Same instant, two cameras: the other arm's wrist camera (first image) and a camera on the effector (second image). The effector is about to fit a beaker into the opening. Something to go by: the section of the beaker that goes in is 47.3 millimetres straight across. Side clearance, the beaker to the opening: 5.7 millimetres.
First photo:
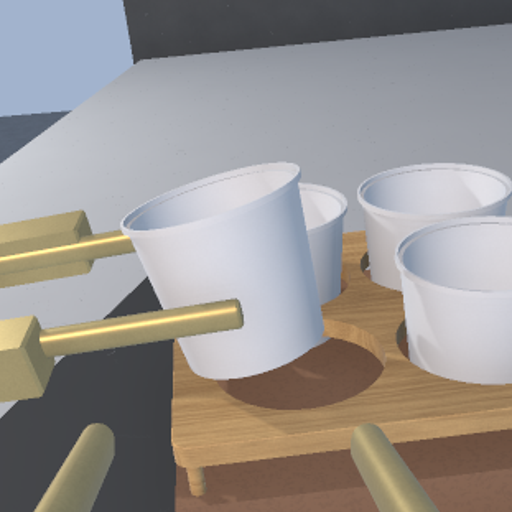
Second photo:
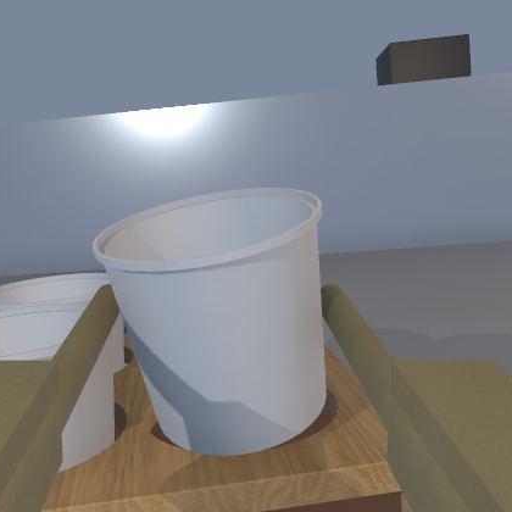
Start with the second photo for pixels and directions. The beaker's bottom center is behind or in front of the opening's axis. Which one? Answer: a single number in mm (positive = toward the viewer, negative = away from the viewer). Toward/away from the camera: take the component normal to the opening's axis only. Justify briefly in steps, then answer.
The second photo: bottom at [241, 398], opening at [240, 406]
The first photo: bottom at [256, 343], opening at [298, 359]
Let g be the gap along the axis, d the offset away from the second photo's camera, and s the offset to the right in the second photo
s ≈ 0.4 mm
In the second photo it looks 2.0 mm out along the axis: 0.92 g + 0.38 d = 2.0
In the first photo it looks -13.7 mm across the axis (right is positive): 1.0 d - 0.04 s = -13.7
Solving: g = 7.8 mm, d = -13.7 mm
Answer: 13.7
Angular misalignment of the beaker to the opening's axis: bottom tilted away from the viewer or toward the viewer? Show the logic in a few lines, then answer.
If it were straight, the beaker would be seen about 68° from end-on
It's seen about 57° from end-on
Its upper end leans 68 - 57 = 11° toward the viewer, so its bottom points away from the viewer
Answer: away
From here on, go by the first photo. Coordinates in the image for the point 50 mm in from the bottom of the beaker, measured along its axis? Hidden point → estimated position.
[211, 203]
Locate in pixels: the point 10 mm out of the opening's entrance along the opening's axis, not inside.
[296, 334]
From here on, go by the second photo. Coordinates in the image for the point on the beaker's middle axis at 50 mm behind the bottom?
[208, 230]
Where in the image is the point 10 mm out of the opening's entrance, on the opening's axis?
[237, 374]
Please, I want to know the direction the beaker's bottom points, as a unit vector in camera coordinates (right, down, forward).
[0.18, 0.95, 0.26]
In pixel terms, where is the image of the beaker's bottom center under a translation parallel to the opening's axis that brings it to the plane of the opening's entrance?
[243, 425]
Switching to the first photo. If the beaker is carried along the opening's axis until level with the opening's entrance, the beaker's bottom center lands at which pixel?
[258, 363]
